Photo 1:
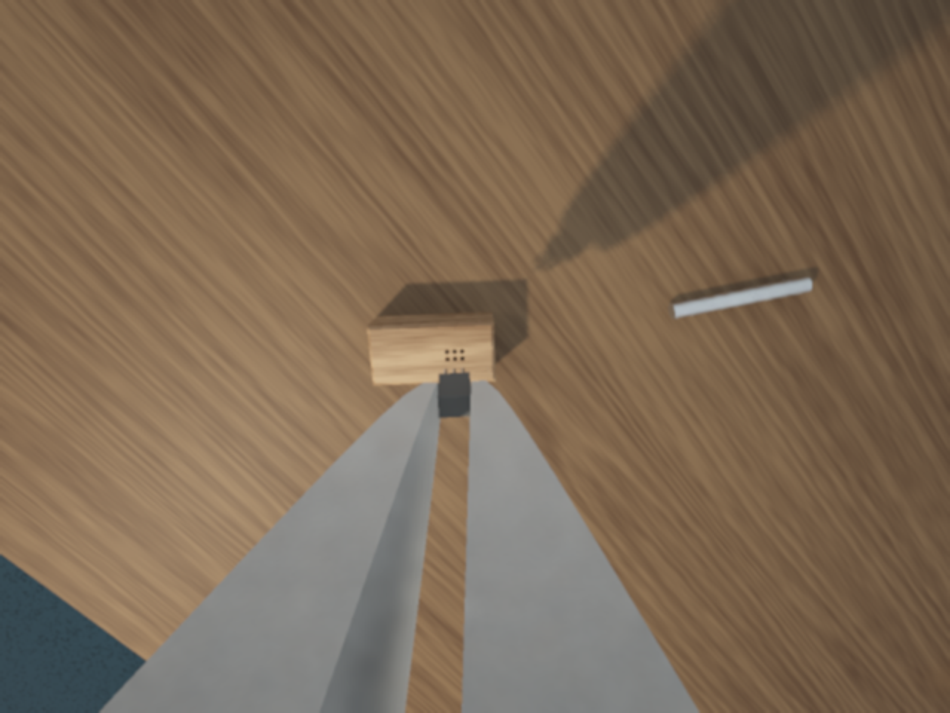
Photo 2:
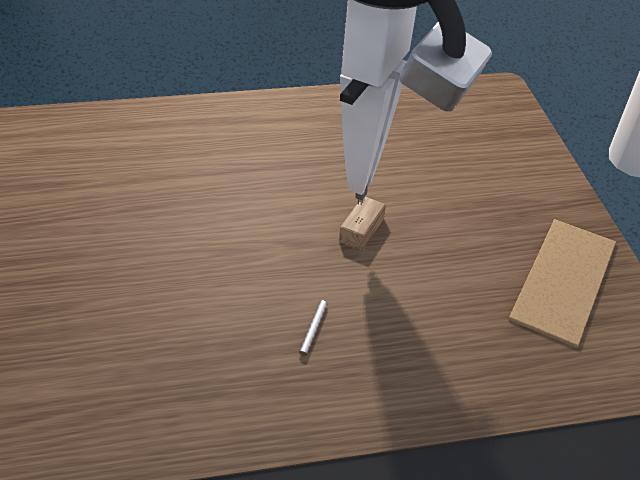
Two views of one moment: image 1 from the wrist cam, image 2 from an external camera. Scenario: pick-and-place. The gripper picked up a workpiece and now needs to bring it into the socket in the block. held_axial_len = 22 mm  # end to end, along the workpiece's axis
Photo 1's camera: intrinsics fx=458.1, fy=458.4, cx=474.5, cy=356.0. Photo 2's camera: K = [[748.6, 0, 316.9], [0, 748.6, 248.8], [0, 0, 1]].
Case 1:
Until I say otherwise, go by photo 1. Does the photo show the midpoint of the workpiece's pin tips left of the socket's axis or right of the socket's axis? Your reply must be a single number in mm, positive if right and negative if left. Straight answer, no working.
0.6
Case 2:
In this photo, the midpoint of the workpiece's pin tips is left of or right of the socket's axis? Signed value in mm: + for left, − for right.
-0.6
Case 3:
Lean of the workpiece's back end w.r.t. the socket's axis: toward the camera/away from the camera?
away
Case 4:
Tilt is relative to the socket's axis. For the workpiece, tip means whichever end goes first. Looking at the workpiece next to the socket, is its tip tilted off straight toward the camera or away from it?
Its tip is tilted off toward the camera.
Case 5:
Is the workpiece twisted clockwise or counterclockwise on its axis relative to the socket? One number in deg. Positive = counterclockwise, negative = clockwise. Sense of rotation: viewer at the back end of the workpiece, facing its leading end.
0
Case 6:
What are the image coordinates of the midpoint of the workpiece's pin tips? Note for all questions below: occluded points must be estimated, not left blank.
(454, 373)
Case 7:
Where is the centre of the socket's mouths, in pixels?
(454, 355)
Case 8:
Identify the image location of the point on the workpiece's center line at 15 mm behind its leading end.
(455, 394)
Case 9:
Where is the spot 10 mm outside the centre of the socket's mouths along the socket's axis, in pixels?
(453, 364)
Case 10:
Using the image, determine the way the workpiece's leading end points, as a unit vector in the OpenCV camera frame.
[-0.05, -0.34, 0.94]
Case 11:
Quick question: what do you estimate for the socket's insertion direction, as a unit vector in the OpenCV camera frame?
[-0.01, -0.29, 0.96]
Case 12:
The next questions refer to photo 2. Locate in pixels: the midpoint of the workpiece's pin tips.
(361, 202)
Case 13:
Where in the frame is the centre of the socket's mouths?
(359, 220)
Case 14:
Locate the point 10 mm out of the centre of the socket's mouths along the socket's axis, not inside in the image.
(360, 211)
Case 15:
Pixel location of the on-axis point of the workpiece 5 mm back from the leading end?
(361, 197)
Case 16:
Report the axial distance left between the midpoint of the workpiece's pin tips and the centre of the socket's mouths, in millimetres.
20.4
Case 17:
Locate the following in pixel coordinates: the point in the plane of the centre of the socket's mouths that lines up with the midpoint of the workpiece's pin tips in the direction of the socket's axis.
(359, 221)
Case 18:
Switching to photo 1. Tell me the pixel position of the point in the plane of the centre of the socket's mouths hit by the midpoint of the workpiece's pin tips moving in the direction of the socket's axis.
(456, 354)
